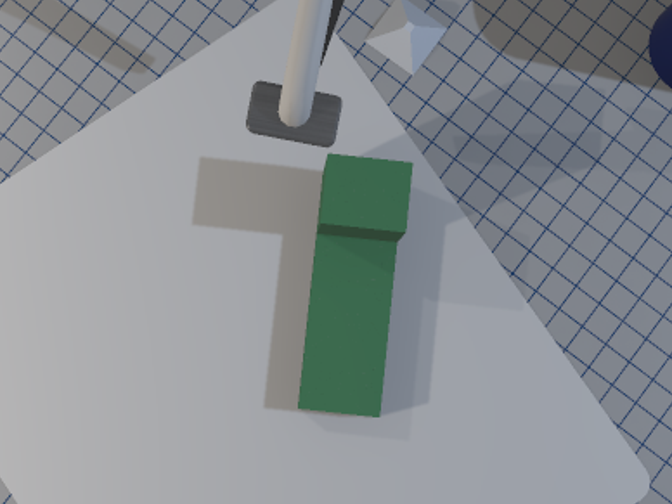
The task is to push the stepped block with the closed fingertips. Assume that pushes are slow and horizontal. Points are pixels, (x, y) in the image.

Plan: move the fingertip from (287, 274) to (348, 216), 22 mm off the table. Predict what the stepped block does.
It slides, and turns clockwise by about 30° (seen from above).
